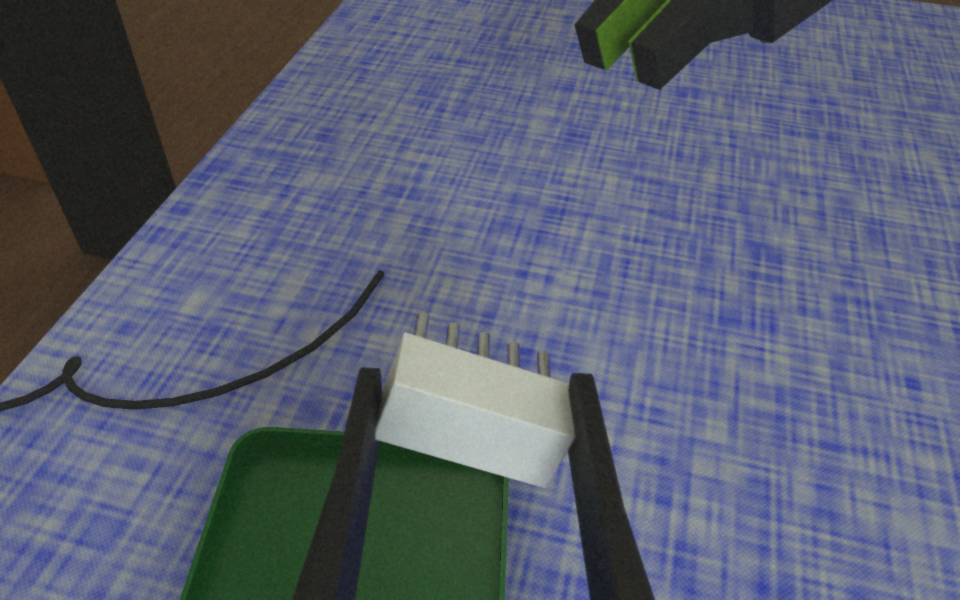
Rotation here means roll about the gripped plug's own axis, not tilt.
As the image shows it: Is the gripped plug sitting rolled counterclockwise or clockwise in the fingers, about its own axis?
Clockwise
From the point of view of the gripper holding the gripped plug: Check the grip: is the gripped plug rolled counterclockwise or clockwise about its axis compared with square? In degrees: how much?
Clockwise, 18°
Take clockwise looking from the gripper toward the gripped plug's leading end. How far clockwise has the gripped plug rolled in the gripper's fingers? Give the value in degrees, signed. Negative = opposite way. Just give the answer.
18
